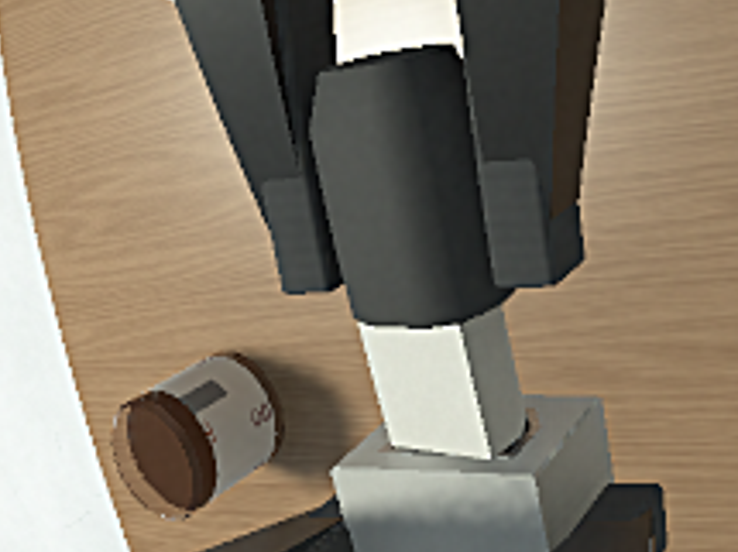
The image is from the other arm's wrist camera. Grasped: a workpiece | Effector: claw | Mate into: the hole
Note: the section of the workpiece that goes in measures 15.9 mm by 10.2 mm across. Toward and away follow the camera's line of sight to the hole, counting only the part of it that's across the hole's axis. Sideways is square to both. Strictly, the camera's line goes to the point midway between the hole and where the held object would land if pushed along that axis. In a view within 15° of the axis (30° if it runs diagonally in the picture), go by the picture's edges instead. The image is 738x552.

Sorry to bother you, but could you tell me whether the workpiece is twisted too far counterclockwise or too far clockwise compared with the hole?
Clockwise

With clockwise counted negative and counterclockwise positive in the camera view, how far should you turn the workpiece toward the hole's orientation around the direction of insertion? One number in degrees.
+13°

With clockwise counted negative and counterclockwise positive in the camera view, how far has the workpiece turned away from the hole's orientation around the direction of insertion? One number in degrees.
-13°

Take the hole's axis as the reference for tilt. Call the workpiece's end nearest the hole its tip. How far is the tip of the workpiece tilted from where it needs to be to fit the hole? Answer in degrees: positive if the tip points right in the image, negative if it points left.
+3°

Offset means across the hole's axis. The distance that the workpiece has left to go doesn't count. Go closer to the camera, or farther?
Farther.

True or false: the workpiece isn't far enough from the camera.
True
